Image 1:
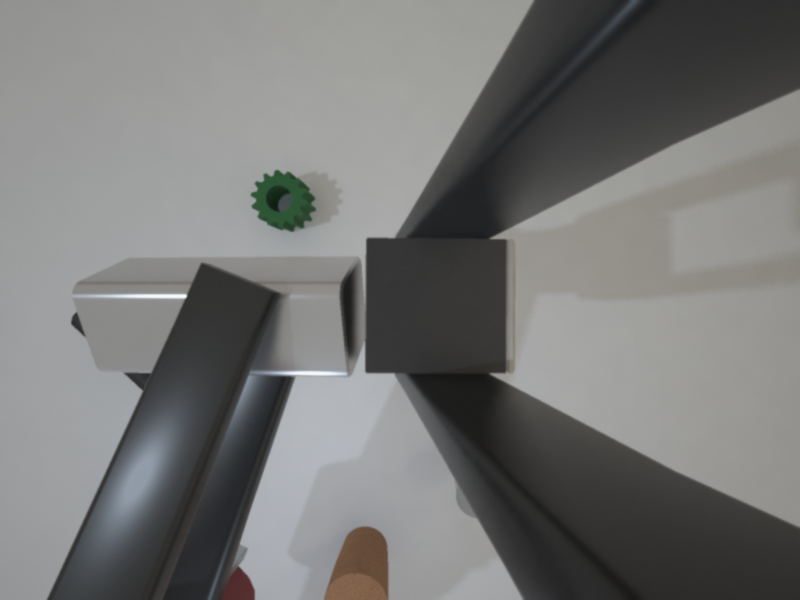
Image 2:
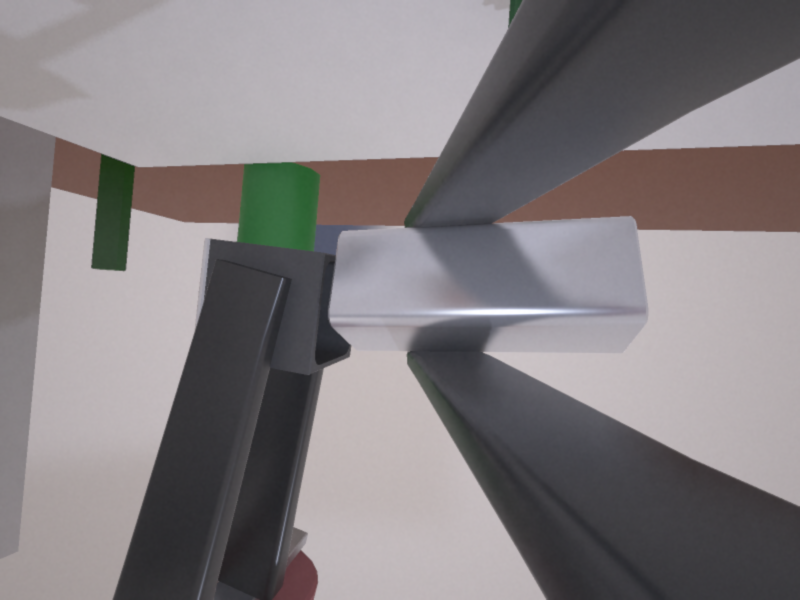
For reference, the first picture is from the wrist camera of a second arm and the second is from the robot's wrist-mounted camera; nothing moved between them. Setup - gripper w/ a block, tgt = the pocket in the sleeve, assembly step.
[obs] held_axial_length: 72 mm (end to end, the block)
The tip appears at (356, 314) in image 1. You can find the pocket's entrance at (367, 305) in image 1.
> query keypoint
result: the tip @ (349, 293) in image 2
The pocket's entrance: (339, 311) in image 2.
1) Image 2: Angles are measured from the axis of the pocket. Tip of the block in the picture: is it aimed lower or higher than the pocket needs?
lower
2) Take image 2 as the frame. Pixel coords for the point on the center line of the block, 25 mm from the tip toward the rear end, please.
(438, 291)
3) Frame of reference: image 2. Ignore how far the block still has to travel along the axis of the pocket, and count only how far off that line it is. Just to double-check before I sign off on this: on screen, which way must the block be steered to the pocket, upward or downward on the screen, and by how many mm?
Downward, 6 mm
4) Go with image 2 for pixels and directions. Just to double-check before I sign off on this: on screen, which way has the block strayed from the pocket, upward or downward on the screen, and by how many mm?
Upward, 6 mm
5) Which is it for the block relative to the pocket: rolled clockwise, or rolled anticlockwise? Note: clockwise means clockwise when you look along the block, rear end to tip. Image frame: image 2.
Clockwise
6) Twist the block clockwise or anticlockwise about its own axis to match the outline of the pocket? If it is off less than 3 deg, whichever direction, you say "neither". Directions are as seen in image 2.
Anticlockwise
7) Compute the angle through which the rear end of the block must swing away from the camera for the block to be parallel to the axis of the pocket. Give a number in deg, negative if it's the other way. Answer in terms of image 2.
1
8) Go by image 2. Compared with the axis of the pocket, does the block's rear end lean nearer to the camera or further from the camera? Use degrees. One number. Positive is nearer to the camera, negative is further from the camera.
1
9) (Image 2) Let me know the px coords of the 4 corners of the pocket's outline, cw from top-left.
(326, 259), (360, 265), (349, 353), (313, 367)
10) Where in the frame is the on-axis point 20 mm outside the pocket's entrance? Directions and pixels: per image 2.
(406, 321)
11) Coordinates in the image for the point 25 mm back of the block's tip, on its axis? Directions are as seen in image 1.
(269, 313)
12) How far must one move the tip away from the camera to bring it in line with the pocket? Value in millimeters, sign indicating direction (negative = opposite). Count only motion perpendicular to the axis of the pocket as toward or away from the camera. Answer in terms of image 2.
3
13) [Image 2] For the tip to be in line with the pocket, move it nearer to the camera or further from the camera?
Further
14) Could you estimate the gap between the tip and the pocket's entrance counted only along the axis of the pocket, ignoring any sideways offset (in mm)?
3
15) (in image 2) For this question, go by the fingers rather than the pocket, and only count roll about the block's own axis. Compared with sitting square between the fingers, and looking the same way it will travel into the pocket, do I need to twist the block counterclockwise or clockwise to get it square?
counterclockwise
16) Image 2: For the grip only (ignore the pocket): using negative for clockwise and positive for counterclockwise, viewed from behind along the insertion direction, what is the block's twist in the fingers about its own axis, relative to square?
-24°
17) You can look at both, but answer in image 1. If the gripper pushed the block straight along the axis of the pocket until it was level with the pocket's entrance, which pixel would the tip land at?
(367, 314)
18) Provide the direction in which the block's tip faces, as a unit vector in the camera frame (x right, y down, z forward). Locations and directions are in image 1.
[0.99, 0.00, -0.11]
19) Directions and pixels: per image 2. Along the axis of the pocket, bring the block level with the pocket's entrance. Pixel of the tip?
(338, 291)
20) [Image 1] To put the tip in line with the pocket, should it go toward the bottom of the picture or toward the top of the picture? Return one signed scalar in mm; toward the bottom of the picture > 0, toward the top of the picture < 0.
-2
